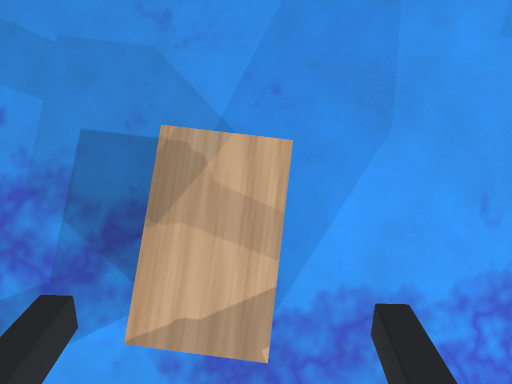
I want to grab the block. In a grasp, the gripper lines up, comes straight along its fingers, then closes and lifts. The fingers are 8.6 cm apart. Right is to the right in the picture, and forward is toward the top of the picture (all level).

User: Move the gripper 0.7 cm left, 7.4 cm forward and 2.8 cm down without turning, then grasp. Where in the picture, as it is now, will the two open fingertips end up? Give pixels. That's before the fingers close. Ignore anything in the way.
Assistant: (104, 107) and (326, 111)

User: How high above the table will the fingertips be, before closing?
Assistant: 7.1 cm

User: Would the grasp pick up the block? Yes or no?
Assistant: No

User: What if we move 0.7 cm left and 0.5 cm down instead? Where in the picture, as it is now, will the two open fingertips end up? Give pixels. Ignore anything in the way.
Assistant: (58, 310) and (344, 318)

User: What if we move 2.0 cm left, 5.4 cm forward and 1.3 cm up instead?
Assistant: (1, 119) and (305, 125)

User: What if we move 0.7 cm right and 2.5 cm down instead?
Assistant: (126, 304) and (373, 311)
